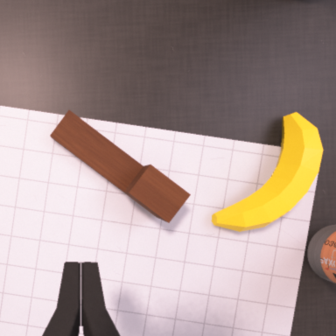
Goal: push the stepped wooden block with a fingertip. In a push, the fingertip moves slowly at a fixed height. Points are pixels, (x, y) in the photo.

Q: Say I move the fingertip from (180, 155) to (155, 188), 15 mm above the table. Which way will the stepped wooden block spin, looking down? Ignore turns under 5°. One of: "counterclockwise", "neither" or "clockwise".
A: clockwise
